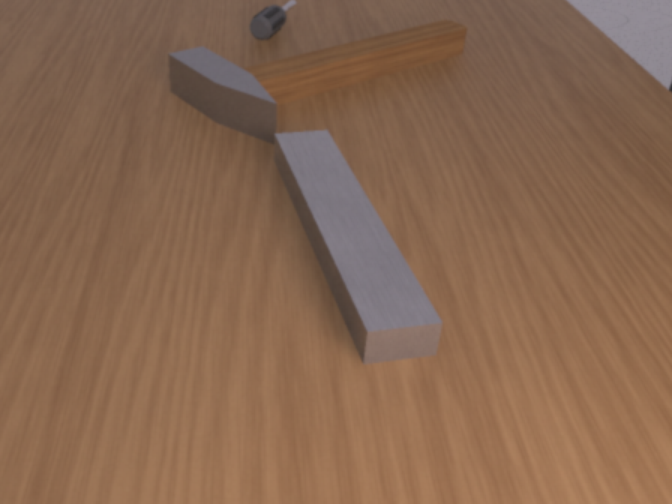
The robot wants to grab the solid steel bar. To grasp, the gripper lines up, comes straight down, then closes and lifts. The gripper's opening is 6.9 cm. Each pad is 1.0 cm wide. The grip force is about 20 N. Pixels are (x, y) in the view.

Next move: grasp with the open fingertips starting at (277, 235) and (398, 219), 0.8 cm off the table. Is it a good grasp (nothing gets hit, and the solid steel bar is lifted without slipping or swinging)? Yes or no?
Yes
